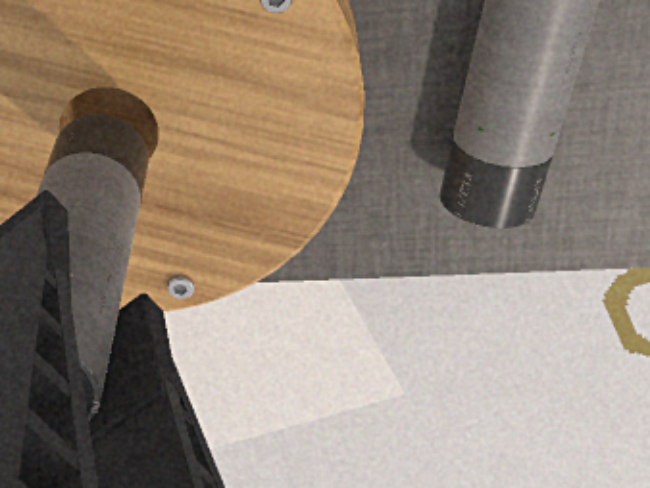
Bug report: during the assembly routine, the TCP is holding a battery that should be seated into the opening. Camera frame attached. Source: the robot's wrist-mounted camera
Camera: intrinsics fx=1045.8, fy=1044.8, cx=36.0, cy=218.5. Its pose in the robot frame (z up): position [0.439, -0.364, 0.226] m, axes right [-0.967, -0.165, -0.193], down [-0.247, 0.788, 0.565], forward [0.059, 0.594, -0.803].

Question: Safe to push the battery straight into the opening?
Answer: Yes. It's lined up and straight, so push it straight in.

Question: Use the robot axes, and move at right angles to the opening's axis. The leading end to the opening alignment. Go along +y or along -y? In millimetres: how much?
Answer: +y, 1 mm

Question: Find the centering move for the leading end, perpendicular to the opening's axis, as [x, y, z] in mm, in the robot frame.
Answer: [-0.1, 0.5, 0.0]

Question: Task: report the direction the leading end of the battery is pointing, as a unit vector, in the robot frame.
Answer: [0.00, 0.01, -1.00]
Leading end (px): (101, 155)
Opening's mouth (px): (108, 132)
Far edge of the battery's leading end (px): (90, 194)
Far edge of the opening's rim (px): (97, 172)
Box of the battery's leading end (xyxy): [53, 113, 148, 195]
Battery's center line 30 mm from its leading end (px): (75, 246)
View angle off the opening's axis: 31°
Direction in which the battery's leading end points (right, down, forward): [0.19, -0.56, 0.81]
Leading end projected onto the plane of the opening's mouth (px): (108, 129)
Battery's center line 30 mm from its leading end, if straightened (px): (75, 248)
